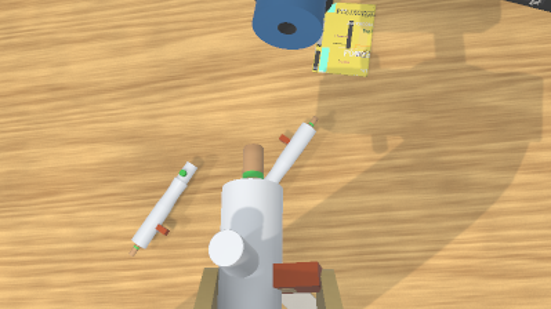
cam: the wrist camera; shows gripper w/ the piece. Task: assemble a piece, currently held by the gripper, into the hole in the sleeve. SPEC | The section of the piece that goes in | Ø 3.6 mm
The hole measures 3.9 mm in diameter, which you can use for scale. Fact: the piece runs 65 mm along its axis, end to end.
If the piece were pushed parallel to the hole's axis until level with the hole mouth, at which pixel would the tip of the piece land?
(275, 27)
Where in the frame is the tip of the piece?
(253, 147)
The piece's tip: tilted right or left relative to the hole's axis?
Left
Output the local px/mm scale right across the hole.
5.0
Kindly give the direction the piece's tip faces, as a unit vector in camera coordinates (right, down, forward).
[0.01, -0.87, 0.49]
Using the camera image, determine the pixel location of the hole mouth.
(287, 28)
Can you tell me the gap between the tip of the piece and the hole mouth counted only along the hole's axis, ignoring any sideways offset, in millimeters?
27.0 mm
